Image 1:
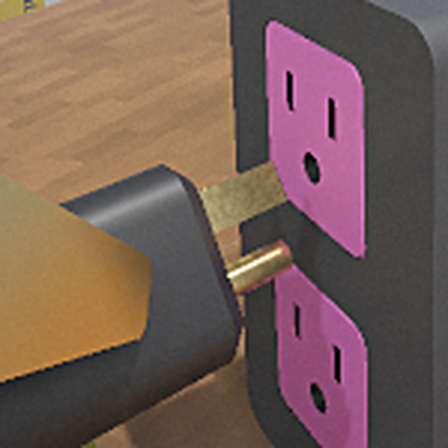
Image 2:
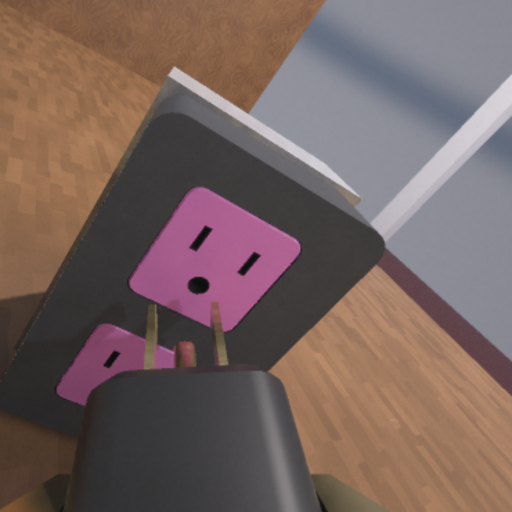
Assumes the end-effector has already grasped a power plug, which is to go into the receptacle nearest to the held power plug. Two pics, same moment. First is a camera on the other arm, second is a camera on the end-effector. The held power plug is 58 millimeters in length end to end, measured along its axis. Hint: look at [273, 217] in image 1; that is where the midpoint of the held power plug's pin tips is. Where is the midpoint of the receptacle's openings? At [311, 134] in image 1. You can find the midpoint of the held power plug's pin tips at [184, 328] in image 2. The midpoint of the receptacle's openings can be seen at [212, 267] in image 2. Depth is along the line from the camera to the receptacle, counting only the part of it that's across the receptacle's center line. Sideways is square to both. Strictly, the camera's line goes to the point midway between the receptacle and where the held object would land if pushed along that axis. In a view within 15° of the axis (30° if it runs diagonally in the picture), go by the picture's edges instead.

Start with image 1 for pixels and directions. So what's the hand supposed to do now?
Swing the power plug's tail end 5.3 degrees toward the top of the picture and 3.4 degrees away from the viewer, pivoting on its tip. Twist it 31.8 degrees clockwise, as seen from its tail end. Shift the power plug 10.3 mm toward the top of the picture and 6.4 mm toward the viewer. Then slide it straight in.
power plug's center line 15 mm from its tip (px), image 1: [190, 256]
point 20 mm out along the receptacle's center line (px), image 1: [195, 168]
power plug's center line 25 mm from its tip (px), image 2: [189, 472]
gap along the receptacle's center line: 7.5 mm
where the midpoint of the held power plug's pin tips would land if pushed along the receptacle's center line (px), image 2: [184, 303]
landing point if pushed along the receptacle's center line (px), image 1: [313, 203]
